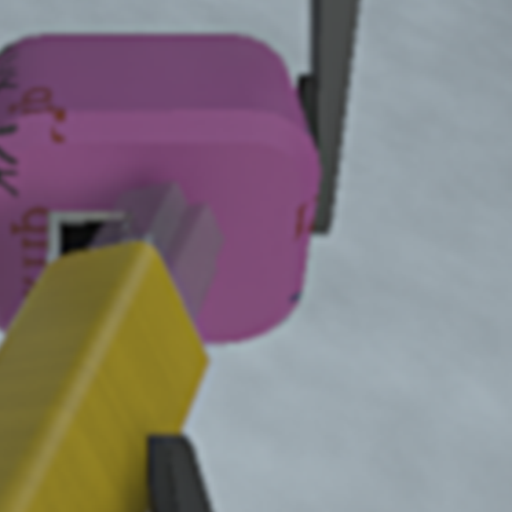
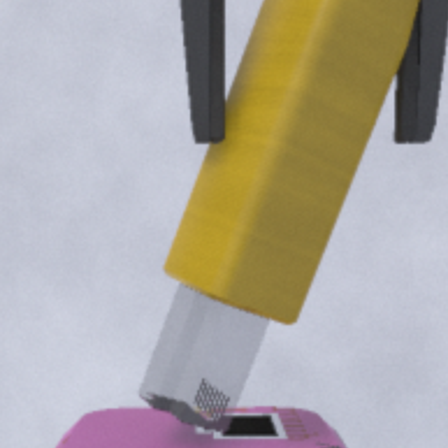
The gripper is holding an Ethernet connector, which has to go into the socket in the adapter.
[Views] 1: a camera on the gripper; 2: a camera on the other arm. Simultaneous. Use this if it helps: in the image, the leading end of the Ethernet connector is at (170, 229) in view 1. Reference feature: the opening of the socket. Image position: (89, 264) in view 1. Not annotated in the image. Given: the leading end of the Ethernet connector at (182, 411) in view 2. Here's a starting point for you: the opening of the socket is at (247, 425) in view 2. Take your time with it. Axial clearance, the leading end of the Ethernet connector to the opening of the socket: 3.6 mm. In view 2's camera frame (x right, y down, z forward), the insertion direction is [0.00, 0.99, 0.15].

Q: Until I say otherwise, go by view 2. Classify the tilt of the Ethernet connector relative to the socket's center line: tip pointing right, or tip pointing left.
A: left

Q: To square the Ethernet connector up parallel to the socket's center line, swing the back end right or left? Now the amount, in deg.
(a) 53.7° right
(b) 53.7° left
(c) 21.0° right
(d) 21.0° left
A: d
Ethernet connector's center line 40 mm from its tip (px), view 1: (42, 488)

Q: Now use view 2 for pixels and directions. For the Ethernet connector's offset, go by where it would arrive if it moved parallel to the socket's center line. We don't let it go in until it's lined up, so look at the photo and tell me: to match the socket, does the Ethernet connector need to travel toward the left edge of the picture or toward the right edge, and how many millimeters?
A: Toward the right edge, 8 mm

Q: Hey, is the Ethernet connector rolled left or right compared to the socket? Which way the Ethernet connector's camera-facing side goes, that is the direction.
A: right
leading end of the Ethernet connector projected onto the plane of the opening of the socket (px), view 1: (167, 210)
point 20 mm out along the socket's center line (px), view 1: (97, 383)

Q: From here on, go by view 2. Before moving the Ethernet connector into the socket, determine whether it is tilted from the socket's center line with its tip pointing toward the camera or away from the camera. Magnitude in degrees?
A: toward, 0.8°

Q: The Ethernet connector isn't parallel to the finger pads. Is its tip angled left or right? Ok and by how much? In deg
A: left, 21.1°
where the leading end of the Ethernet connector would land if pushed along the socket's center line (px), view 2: (183, 439)
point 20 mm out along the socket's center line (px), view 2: (248, 275)
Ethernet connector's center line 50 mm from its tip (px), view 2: (333, 20)

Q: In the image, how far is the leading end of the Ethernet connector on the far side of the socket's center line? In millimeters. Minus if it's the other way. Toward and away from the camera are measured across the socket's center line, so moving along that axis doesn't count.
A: -7

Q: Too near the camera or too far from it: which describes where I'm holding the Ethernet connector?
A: Too near the camera.

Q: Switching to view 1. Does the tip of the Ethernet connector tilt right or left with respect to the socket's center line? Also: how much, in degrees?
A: right, 20.9°

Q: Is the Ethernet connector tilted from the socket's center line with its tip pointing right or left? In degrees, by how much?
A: right, 20.9°
